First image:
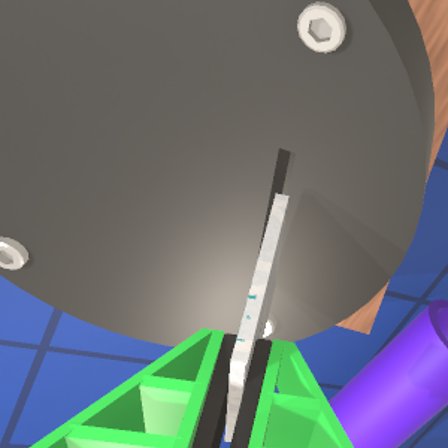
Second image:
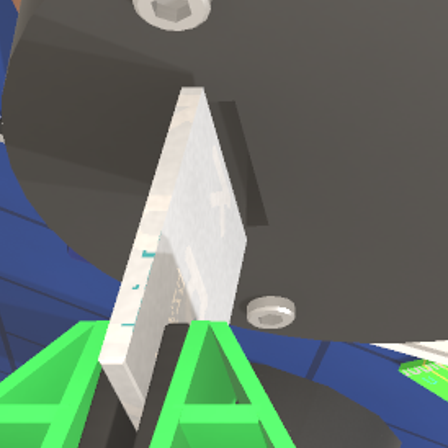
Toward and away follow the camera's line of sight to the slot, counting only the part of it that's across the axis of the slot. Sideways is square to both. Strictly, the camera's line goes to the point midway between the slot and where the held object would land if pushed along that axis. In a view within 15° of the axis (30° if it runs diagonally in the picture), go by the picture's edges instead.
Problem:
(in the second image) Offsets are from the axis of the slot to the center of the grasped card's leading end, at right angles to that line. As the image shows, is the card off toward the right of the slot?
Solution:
No
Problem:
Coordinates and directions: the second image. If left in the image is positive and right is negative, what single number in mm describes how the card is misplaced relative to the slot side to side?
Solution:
+3 mm
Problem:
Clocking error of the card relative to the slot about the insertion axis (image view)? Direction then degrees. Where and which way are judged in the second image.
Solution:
CCW 2 deg
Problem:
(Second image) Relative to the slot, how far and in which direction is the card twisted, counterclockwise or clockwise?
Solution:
It's twisted 2° counterclockwise.
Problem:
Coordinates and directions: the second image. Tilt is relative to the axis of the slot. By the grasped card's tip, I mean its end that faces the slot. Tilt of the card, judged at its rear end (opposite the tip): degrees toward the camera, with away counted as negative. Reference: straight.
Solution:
7°
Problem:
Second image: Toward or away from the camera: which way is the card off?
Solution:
Toward the camera
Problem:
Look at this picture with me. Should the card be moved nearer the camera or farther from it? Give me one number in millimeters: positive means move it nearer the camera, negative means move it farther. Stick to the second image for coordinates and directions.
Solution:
-4 mm
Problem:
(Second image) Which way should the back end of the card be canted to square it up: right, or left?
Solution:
It should be canted right.
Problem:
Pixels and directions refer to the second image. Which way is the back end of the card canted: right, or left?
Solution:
It's canted left.
